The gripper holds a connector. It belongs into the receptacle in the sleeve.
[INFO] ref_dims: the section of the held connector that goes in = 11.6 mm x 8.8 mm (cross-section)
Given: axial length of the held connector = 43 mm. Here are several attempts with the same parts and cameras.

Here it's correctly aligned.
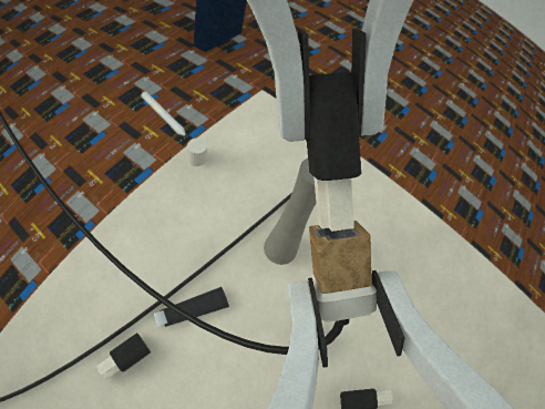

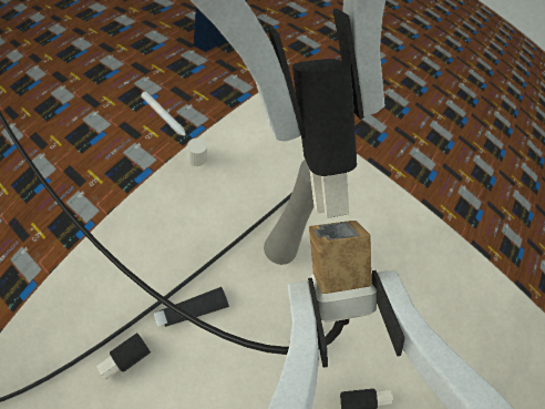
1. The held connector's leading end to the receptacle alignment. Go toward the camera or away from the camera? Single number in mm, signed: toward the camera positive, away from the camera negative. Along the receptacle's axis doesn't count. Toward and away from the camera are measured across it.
4
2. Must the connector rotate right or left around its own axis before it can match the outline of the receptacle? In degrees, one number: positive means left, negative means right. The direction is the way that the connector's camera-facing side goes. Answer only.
0
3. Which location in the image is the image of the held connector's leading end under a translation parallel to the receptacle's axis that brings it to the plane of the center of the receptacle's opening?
(334, 226)

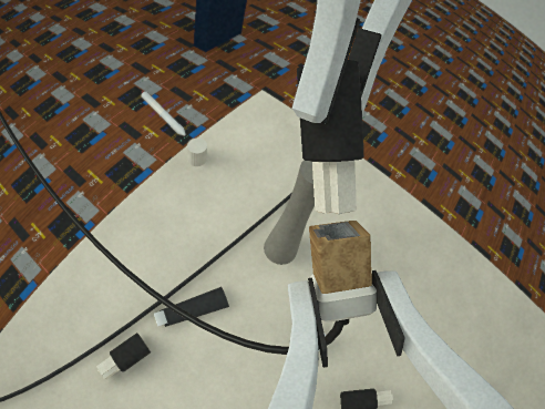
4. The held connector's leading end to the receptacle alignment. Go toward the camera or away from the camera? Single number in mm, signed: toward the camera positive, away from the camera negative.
2
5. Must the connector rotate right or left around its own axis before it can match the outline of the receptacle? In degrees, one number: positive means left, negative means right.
25
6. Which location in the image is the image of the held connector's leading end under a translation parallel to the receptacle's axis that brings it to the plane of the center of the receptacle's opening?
(336, 228)

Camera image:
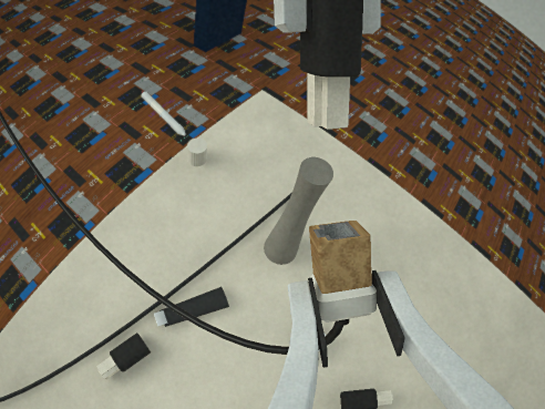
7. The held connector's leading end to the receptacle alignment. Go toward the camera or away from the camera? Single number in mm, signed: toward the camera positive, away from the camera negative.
4
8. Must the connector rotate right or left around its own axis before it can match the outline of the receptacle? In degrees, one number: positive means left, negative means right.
13
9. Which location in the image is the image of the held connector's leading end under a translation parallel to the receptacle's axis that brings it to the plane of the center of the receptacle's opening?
(336, 226)

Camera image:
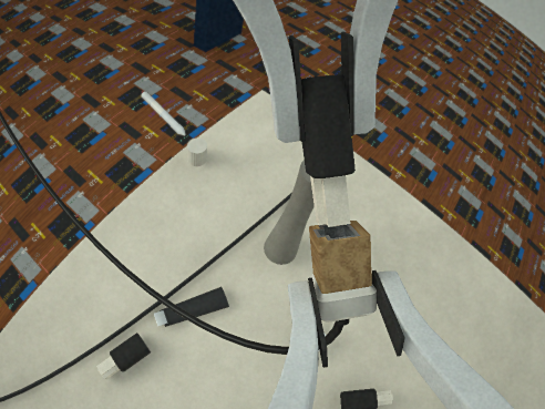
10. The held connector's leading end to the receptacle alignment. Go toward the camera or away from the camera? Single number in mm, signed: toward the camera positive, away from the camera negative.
4
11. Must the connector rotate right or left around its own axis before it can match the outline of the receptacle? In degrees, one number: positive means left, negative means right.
0
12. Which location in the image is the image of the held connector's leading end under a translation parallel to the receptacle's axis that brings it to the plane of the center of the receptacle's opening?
(335, 226)

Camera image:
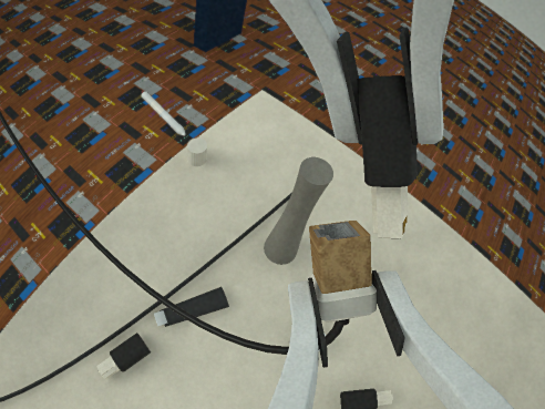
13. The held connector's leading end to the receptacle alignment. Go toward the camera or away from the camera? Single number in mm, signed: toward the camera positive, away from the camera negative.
-3
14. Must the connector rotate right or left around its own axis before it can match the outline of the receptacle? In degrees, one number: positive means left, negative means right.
-33
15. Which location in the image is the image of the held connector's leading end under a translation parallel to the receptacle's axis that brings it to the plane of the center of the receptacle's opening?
(393, 232)

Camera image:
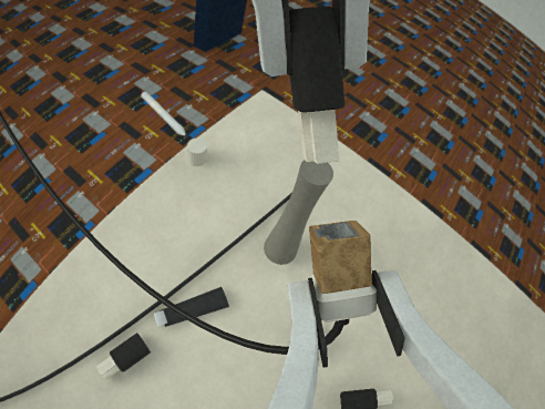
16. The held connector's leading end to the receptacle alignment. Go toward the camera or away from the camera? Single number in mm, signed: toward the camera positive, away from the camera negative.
4
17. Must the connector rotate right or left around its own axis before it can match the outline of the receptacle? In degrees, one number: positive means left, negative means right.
0
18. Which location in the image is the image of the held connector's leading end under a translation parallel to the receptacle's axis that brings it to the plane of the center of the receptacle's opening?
(328, 226)
